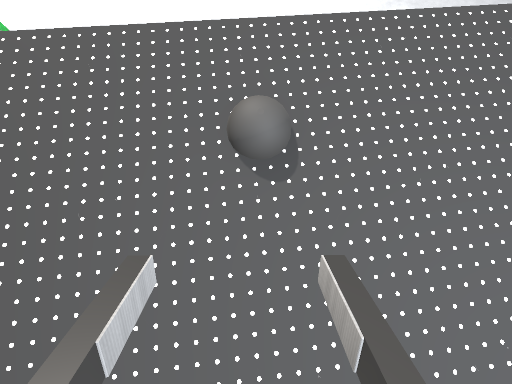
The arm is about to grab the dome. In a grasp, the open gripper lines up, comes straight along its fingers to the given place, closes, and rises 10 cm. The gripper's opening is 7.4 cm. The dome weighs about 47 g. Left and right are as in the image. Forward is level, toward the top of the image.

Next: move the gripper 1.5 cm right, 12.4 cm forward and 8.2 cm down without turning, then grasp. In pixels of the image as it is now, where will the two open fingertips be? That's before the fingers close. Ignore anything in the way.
[219, 120] and [300, 122]

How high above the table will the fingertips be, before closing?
3.2 cm

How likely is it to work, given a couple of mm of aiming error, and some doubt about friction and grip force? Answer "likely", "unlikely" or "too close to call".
unlikely

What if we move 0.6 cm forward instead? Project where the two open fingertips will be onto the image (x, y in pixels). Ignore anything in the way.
[156, 255] and [318, 255]

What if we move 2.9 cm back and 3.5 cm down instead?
[172, 320] and [304, 318]

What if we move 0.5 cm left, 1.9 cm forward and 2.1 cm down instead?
[162, 230] and [297, 230]
